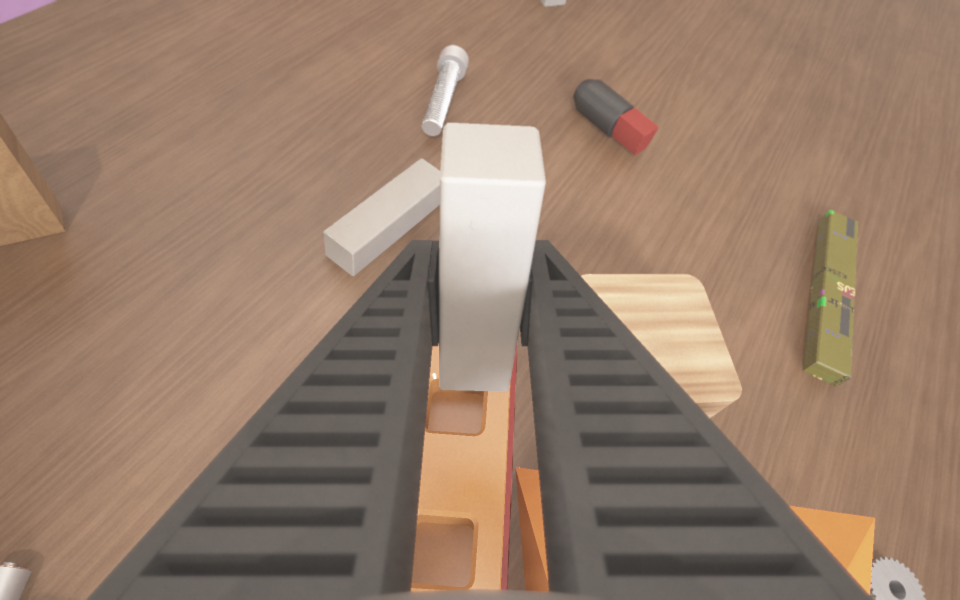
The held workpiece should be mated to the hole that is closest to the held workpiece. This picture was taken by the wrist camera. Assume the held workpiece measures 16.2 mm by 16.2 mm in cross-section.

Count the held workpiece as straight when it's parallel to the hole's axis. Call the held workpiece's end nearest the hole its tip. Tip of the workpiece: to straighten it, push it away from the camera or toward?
Away
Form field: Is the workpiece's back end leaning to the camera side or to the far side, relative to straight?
The back end leans 8° to the far side.
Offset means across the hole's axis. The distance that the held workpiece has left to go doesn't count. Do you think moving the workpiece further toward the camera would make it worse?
Yes
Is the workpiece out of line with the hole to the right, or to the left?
right
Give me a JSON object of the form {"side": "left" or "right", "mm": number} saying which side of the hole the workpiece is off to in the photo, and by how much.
{"side": "right", "mm": 6}
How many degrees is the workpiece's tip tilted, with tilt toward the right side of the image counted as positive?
-3°
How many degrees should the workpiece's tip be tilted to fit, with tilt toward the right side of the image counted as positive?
3°
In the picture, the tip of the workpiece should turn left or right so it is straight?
right
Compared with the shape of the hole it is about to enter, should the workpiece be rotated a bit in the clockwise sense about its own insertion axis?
Yes
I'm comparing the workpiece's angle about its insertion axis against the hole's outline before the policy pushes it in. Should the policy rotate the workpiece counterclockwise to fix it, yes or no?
No.
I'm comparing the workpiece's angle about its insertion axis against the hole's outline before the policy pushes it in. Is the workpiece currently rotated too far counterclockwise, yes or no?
Yes.
